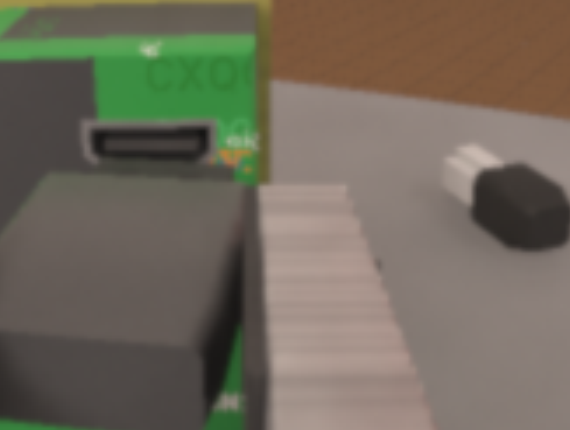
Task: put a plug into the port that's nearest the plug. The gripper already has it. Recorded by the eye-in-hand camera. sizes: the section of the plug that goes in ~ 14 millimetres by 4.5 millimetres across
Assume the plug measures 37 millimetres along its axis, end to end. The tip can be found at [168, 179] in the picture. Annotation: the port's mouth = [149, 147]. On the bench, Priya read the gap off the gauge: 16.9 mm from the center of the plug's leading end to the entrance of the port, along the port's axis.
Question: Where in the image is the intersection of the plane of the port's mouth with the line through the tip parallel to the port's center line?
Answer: [180, 126]
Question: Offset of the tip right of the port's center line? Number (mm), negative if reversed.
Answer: 2.9
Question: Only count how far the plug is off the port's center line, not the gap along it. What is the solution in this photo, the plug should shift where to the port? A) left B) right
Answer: A
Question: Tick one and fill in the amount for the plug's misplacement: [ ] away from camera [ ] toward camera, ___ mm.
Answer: Toward camera, 3.6 mm
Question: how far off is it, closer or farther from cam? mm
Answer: closer, 3.6 mm
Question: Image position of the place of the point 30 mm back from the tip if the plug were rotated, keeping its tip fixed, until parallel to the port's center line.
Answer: [134, 330]
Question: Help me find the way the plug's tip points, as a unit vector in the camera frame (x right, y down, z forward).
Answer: [0.14, -0.43, 0.89]
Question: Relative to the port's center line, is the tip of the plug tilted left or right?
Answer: right
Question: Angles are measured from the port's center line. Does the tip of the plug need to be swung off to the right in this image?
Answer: No.
